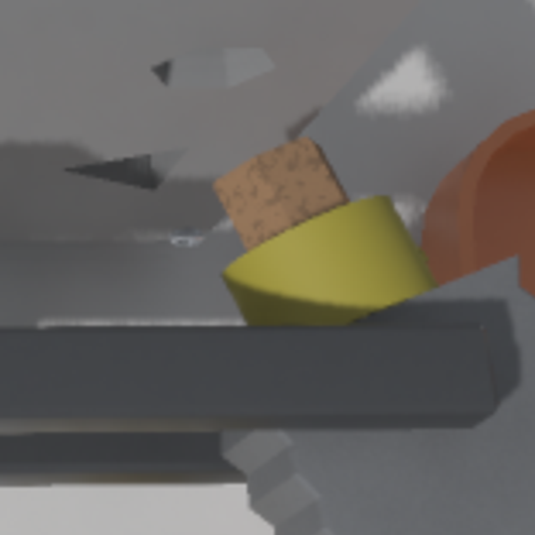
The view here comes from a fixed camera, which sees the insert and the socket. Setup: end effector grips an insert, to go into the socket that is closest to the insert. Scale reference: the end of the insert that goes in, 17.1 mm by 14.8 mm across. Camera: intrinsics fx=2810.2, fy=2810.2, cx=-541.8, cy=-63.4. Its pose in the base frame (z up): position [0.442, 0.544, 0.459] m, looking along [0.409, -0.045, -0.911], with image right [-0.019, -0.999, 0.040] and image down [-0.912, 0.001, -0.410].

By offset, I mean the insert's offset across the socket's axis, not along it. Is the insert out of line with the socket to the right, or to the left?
right
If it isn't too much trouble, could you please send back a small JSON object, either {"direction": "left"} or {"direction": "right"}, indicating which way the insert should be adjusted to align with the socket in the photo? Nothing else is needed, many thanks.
{"direction": "left"}
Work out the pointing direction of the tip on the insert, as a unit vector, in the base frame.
[0.93, 0.36, 0.02]
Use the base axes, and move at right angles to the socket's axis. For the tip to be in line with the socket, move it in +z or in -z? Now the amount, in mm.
+z, 0.2 mm
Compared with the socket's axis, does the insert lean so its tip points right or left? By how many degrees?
left, 19°
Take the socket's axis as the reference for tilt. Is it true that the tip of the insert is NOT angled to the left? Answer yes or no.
no
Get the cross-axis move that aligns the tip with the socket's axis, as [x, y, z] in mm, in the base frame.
[0.0, 5.5, 0.2]
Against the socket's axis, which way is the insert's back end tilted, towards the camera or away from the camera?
away
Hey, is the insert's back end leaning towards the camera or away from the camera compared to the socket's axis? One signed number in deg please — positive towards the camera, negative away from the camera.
-8
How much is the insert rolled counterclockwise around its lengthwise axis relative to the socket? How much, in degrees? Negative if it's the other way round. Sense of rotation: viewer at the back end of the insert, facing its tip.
0
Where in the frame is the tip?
(264, 162)
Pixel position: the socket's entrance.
(213, 67)
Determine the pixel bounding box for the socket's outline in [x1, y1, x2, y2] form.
[152, 47, 274, 87]
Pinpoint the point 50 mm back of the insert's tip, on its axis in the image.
(441, 491)
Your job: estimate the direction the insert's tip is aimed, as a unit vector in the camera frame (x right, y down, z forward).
[-0.37, -0.86, 0.35]
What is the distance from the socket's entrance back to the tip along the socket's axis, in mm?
14.2 mm
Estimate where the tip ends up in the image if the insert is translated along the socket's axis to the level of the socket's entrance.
(251, 68)
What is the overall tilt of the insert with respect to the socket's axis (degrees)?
21°
